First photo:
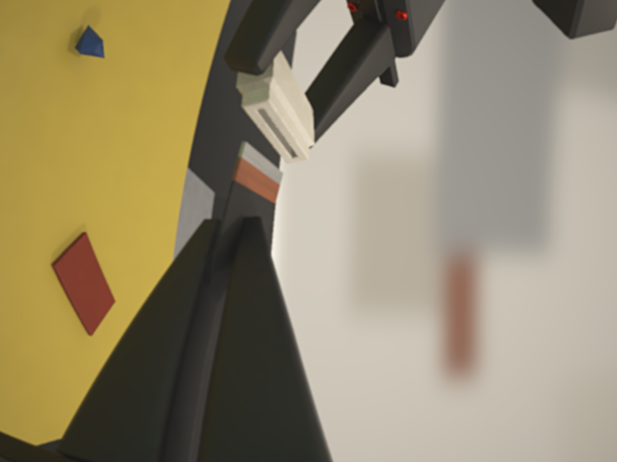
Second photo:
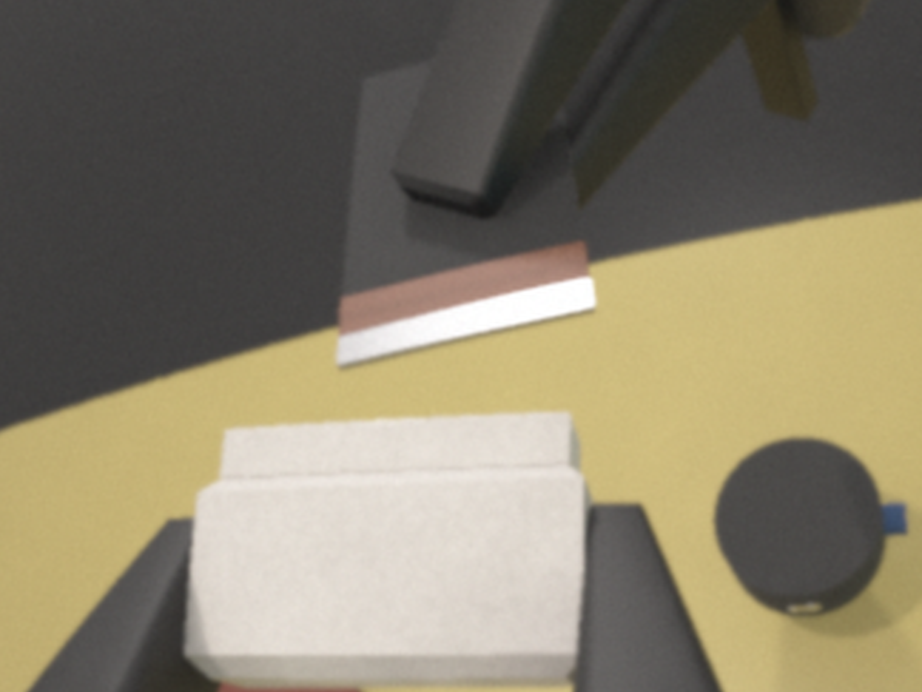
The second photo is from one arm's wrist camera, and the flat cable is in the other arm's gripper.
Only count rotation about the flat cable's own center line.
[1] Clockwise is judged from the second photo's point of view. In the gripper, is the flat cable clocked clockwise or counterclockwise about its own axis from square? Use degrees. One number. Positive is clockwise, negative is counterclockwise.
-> 11
